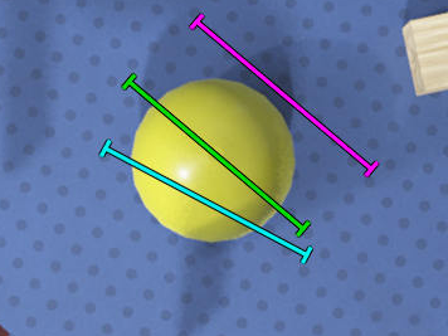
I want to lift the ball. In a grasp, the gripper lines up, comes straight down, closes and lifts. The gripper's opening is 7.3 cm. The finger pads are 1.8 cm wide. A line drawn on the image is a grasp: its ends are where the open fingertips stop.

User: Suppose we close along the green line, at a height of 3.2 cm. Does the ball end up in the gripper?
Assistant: Yes
